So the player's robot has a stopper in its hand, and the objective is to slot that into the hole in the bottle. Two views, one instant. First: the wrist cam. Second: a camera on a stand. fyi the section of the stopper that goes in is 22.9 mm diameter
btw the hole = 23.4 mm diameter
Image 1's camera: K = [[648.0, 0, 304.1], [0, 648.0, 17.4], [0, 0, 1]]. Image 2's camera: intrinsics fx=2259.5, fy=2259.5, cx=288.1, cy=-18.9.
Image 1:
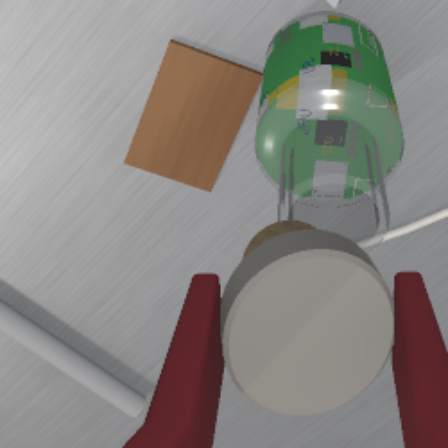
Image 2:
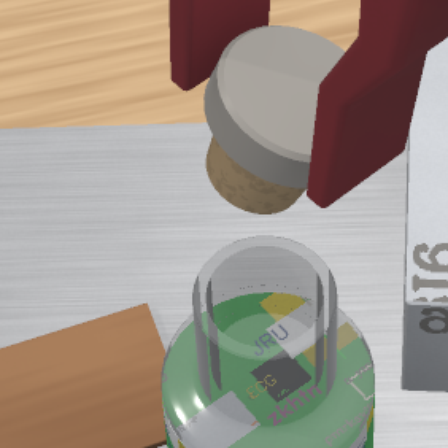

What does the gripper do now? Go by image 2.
Tilt the stopper's tail end 20.3° to the left, pivoting on its leading end. Move the stopper 1.1 mm to the right and 13.9 mm toward the viewer. Then guide it straight in.
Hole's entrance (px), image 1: (333, 220)
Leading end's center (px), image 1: (286, 263)
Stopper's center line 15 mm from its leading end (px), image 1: (300, 301)
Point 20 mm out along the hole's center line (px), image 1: (337, 282)
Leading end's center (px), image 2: (254, 172)
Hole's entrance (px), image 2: (264, 295)
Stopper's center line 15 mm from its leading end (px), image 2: (279, 126)
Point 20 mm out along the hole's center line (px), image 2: (262, 239)
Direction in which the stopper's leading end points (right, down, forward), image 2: [-0.33, 0.63, 0.70]
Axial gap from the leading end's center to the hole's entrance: 22.6 mm
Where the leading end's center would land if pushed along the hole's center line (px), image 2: (256, 236)
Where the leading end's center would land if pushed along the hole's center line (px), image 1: (289, 195)
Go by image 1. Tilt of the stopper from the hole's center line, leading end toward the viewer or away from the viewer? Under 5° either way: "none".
Away
